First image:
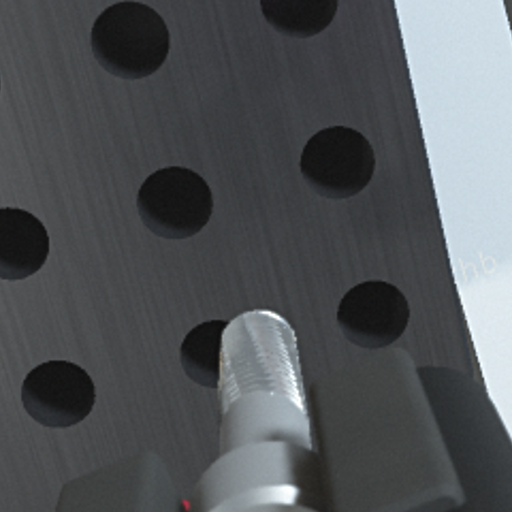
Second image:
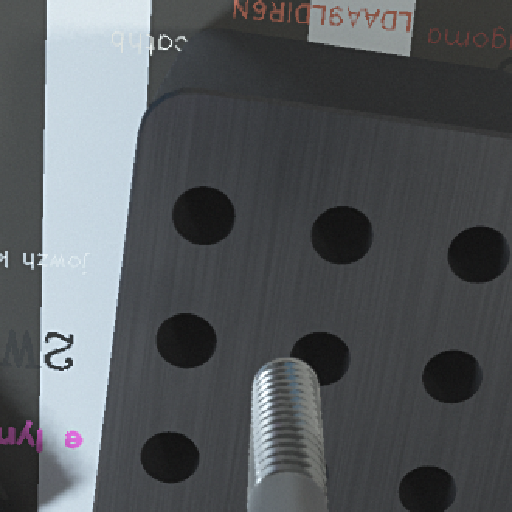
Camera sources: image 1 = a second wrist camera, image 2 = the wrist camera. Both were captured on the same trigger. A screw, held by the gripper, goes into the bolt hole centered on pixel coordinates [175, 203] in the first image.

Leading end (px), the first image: (257, 344)
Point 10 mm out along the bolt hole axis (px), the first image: (172, 227)
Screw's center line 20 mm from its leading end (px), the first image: (264, 435)
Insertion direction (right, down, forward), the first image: [-0.09, -0.24, 0.97]
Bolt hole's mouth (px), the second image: (320, 359)
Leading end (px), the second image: (285, 384)
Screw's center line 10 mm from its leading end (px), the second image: (286, 440)
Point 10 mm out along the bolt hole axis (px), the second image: (322, 401)
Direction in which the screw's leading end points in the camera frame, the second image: [-0.02, -0.22, 0.98]
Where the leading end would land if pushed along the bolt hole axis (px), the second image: (286, 288)
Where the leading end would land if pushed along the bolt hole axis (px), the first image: (250, 271)
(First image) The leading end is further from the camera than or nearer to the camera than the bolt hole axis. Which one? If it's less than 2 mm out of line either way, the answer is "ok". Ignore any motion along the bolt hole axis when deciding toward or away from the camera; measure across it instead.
Further
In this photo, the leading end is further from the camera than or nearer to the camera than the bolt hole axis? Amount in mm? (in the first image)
8.8 mm further
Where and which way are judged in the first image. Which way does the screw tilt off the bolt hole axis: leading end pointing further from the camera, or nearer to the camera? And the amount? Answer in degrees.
0 deg
